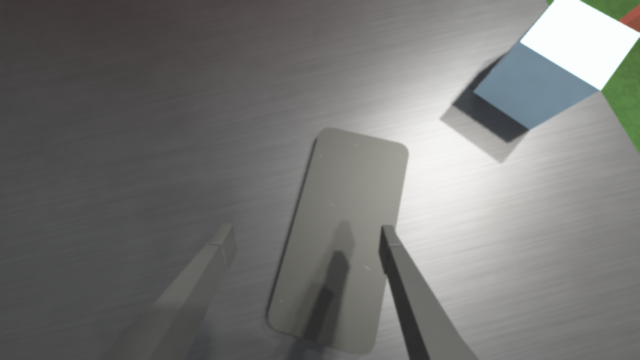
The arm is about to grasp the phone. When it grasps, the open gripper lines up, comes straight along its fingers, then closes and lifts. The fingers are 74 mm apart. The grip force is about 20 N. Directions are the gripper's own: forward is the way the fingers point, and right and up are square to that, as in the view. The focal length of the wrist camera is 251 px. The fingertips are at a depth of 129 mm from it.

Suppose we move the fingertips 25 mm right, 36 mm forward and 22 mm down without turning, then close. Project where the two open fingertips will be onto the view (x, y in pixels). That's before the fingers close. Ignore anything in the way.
(294, 231) and (404, 232)

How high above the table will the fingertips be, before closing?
9 mm

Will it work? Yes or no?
No

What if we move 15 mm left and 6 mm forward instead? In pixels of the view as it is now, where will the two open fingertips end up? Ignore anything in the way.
(212, 230) and (349, 231)
